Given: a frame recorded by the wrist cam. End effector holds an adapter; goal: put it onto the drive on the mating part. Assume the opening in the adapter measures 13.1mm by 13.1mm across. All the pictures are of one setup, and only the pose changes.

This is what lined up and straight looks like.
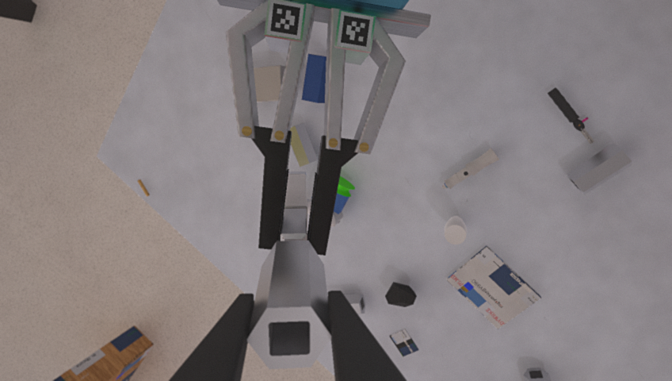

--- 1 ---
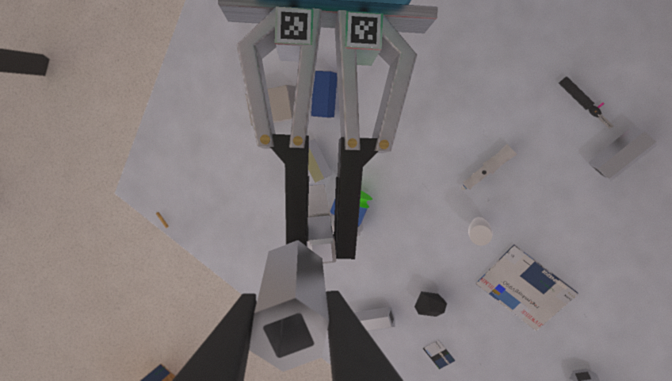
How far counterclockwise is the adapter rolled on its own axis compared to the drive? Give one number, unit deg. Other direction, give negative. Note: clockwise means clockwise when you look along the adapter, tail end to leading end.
+15

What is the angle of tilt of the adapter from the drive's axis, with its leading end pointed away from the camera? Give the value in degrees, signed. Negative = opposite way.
0

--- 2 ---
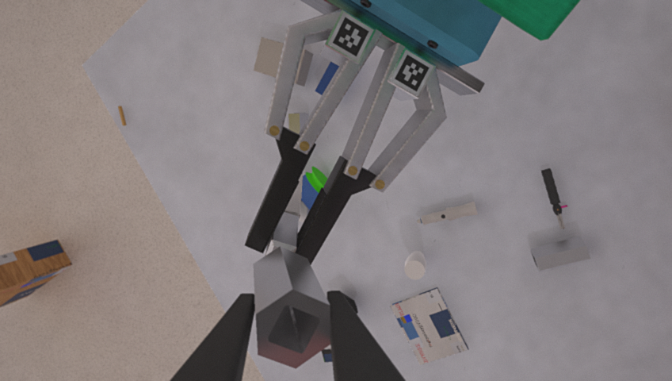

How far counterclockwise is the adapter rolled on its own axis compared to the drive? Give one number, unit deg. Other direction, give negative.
-10

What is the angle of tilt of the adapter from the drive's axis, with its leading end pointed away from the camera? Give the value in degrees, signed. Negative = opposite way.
+15

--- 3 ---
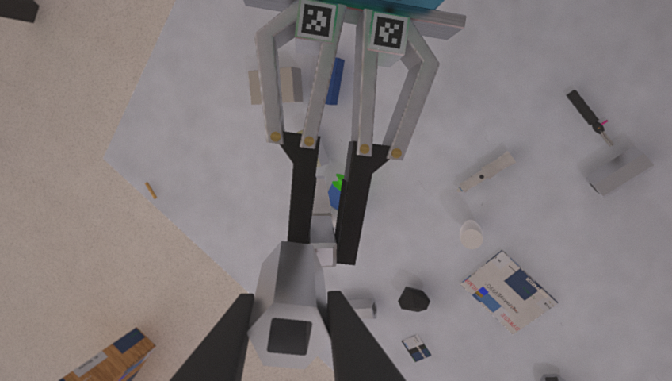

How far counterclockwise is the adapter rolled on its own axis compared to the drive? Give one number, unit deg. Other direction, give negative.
-9

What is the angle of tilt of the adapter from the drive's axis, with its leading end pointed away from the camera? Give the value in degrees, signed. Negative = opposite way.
+2

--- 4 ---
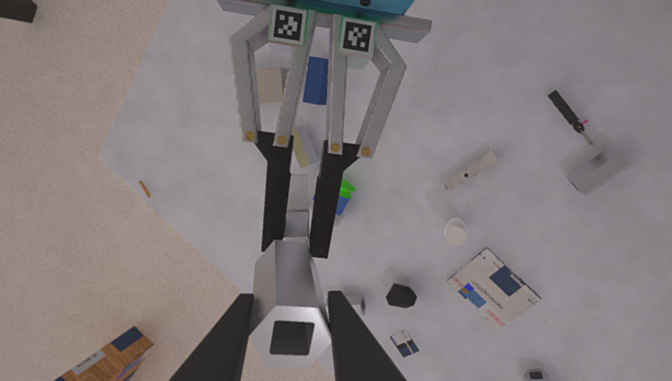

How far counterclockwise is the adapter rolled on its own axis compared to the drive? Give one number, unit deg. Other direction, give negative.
-10

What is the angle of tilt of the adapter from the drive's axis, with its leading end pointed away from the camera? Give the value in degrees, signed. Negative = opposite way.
0

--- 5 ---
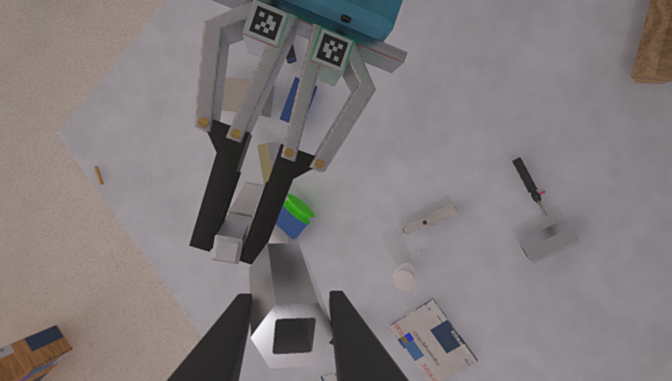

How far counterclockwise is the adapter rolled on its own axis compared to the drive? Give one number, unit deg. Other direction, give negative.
+6

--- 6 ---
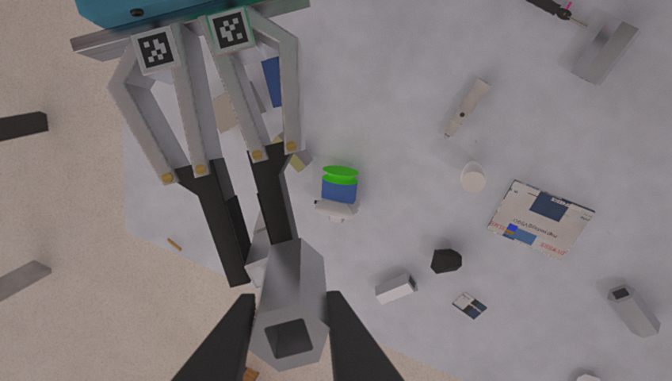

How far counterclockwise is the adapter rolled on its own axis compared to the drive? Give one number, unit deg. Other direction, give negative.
-7

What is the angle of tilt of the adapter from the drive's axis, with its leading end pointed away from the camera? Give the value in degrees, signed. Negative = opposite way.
0

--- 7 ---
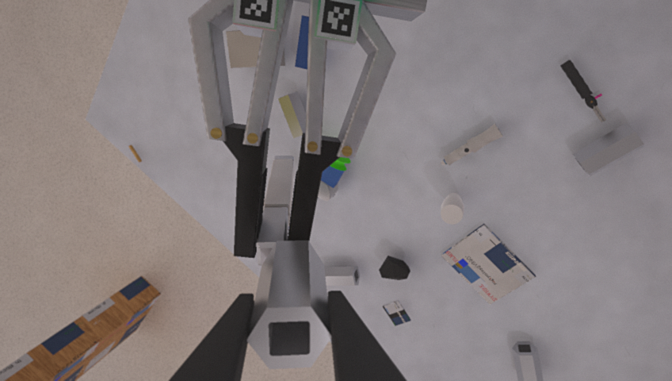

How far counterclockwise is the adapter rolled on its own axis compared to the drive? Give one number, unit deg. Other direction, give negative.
0

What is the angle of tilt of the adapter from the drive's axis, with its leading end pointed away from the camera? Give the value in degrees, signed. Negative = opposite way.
+7
